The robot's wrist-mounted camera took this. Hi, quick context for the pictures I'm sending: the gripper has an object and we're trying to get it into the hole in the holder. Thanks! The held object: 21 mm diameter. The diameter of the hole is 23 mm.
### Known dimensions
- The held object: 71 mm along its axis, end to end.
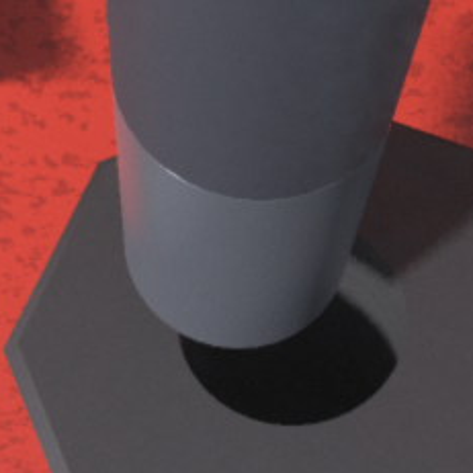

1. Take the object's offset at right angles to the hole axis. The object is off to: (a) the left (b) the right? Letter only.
a
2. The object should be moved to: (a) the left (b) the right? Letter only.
b
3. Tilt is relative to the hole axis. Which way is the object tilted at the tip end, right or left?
Left
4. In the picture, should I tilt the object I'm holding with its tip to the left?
No
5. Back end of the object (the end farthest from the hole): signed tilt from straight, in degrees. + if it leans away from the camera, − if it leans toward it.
-5°
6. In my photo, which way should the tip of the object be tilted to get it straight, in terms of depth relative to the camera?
Toward the camera
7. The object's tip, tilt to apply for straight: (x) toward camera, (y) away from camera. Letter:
x
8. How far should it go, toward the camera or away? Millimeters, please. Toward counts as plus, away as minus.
+3.8 mm
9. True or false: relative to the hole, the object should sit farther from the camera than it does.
False
